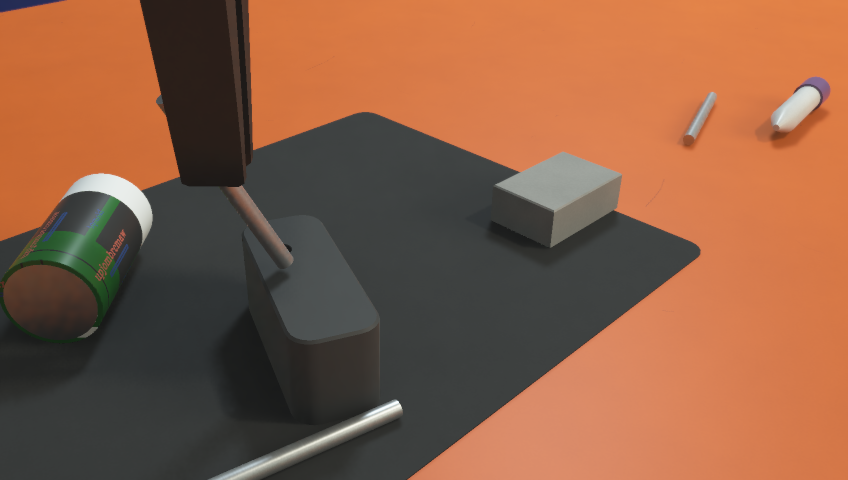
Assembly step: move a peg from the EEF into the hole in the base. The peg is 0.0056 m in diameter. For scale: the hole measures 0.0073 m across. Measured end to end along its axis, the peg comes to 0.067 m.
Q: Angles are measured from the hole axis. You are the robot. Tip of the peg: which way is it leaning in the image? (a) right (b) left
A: a
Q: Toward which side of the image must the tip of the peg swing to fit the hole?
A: Left
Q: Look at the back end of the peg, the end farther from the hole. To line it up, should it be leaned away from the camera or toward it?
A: Away
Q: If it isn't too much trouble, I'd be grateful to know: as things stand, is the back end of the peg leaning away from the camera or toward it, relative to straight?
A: Toward
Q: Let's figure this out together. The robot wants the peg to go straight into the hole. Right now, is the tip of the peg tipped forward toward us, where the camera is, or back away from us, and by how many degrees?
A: Back away from us, 10 degrees.
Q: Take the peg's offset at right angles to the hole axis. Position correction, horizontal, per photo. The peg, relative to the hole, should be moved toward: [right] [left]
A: Left
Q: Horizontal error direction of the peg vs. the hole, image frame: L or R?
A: R
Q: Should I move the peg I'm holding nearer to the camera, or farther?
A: I should move it farther.
